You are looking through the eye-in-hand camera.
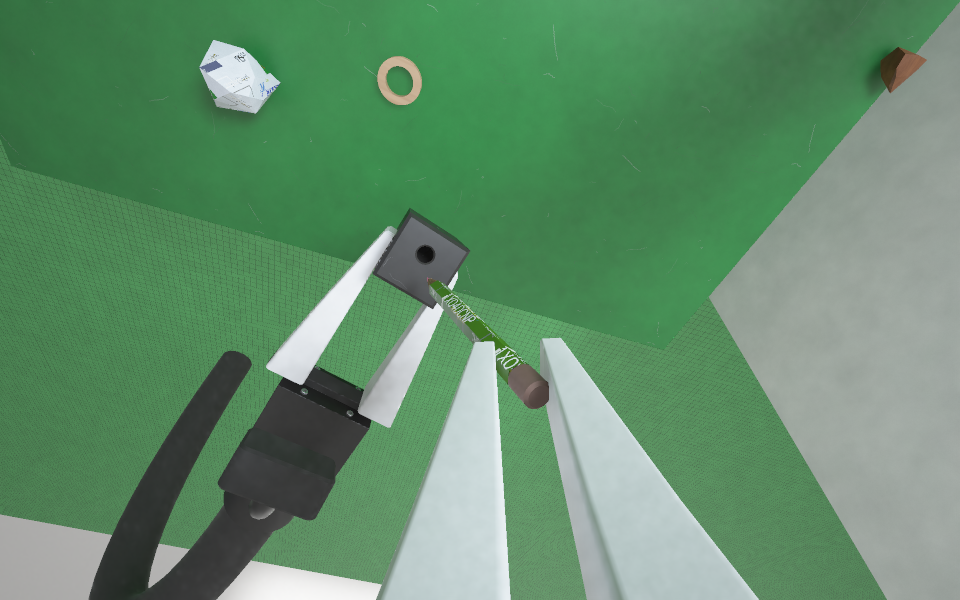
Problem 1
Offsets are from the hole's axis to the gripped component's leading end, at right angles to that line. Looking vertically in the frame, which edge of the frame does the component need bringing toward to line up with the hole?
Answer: The top edge
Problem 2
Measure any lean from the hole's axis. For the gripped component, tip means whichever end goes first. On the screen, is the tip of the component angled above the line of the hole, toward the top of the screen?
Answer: Yes
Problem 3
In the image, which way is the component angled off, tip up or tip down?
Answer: Tip up
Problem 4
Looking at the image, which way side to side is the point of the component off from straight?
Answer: Left
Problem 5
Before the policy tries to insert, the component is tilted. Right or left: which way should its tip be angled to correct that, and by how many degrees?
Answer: Right, 12 degrees
